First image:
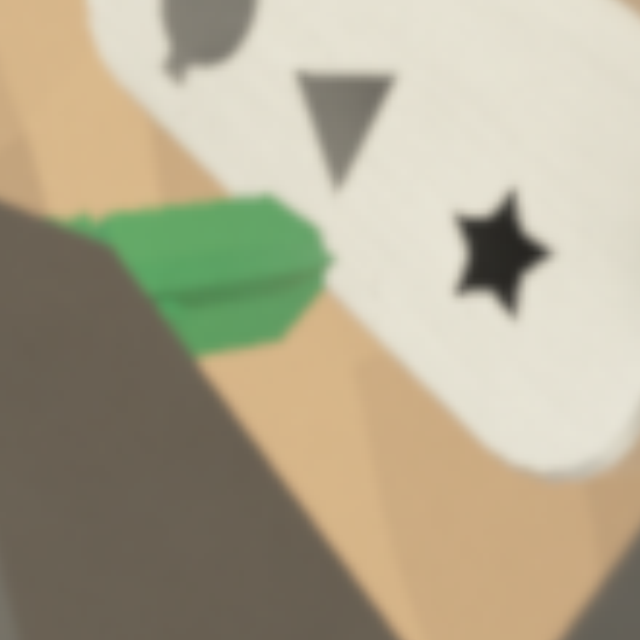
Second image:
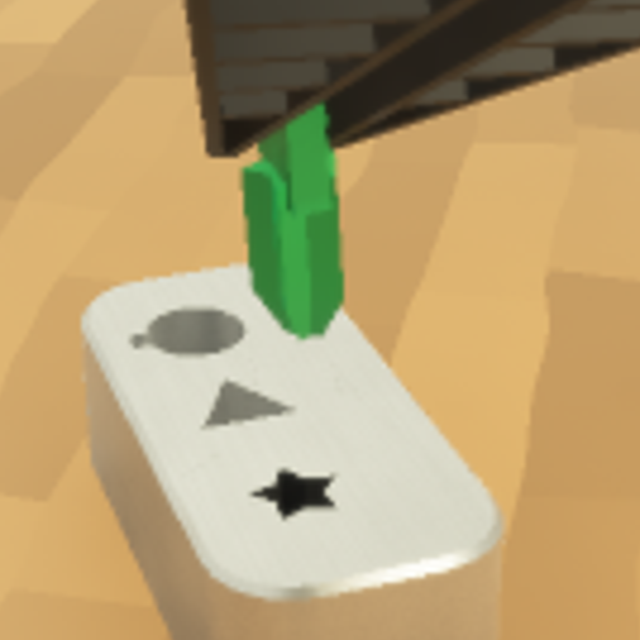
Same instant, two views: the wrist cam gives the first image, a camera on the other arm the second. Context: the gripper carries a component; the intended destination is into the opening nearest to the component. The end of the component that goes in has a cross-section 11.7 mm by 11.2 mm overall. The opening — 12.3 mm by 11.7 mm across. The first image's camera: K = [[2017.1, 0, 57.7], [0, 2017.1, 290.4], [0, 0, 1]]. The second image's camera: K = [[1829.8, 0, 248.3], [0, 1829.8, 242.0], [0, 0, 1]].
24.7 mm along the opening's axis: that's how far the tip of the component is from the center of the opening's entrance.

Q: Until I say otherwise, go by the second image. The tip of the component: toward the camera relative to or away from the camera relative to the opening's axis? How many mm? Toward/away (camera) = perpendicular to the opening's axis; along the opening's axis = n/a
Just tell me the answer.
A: Toward, 1.5 mm

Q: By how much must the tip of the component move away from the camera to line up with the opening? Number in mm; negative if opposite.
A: +1.5

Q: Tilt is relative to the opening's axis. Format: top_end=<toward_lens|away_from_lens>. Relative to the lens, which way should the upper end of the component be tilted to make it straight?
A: top_end=away_from_lens

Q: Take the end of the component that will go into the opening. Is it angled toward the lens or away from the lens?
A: Away from the lens

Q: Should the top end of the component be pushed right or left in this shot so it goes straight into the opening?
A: Right.

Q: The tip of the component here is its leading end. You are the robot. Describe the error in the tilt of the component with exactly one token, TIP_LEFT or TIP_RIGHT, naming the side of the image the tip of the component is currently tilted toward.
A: TIP_RIGHT
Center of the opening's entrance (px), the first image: (497, 254)
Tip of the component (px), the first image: (316, 259)
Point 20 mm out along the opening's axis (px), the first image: (340, 253)
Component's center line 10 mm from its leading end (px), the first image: (226, 272)
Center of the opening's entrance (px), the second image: (296, 492)
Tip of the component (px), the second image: (305, 330)
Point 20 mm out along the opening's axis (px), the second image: (295, 358)
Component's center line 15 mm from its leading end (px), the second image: (297, 226)
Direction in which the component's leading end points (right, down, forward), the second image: [0.08, 0.85, 0.51]
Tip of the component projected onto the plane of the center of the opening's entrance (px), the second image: (307, 499)
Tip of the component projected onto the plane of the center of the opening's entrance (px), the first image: (515, 258)

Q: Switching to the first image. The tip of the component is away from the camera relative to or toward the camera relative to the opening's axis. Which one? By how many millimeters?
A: Toward, 1.9 mm
